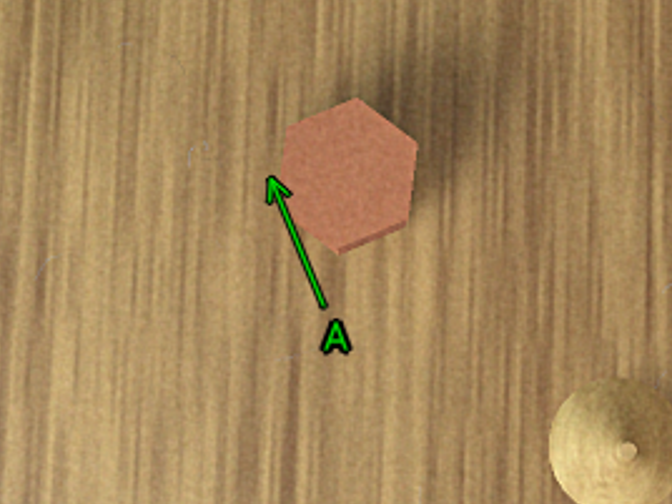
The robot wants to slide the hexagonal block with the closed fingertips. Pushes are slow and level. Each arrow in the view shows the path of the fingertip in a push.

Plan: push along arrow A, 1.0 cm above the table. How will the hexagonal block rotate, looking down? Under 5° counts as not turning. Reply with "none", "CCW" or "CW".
CW
